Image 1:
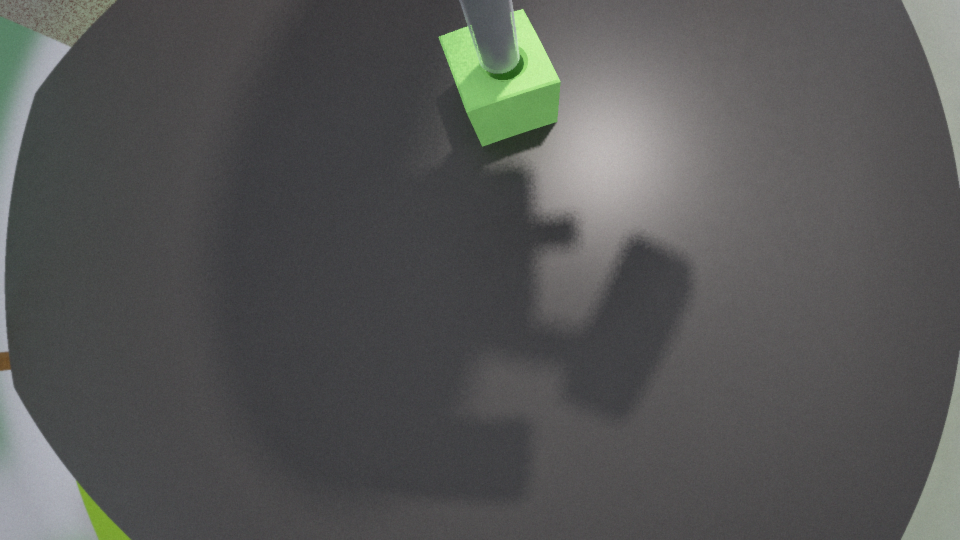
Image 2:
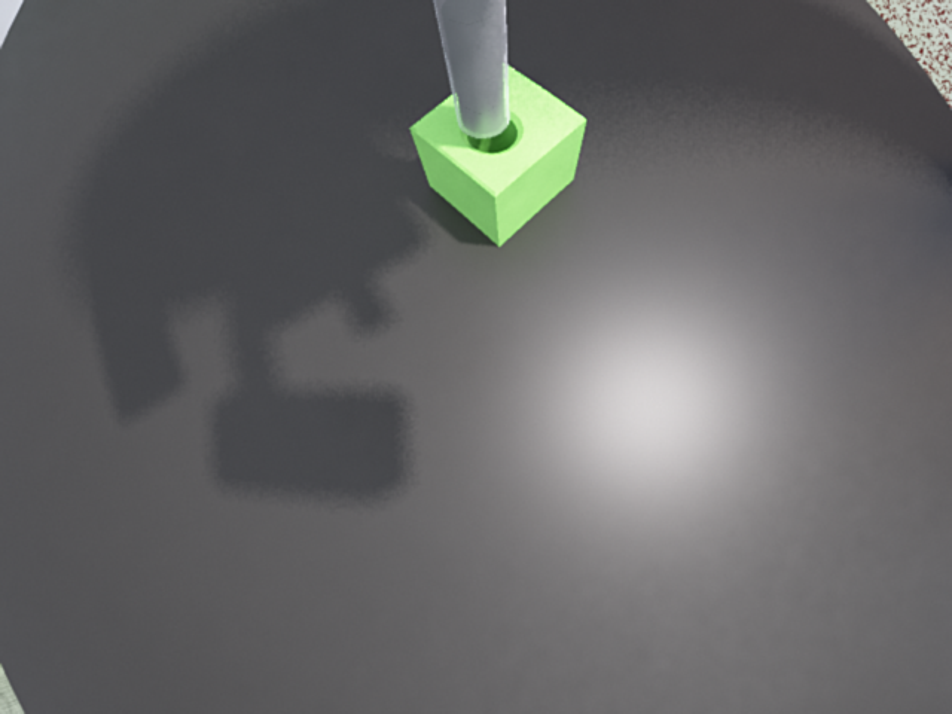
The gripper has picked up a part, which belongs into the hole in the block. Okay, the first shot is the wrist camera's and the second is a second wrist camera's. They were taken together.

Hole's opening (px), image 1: (503, 61)
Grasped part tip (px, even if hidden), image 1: (499, 58)
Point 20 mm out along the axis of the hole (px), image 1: (497, 31)
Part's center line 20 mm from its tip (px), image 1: (492, 27)
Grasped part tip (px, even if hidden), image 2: (483, 120)
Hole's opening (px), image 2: (491, 129)
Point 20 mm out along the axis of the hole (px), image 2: (488, 88)
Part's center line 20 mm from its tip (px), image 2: (478, 75)
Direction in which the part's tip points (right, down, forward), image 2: [0.08, 0.14, 0.99]
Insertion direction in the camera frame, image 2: [0.08, 0.14, 0.99]
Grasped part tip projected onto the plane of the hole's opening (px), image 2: (484, 130)
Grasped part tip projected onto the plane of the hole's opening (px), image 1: (500, 65)

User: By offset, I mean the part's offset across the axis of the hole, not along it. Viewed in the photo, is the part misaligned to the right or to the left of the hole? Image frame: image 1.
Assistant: Left

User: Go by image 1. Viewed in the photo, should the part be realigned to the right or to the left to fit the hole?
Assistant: Right

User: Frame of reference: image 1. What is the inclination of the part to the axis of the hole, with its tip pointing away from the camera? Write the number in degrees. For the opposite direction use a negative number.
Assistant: 0

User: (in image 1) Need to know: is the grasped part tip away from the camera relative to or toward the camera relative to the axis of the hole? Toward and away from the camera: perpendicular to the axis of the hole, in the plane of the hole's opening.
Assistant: Toward

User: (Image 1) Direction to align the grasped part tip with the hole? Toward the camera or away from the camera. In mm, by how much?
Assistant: 1.8 mm away

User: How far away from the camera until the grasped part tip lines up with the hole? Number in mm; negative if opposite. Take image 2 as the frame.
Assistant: -0.1
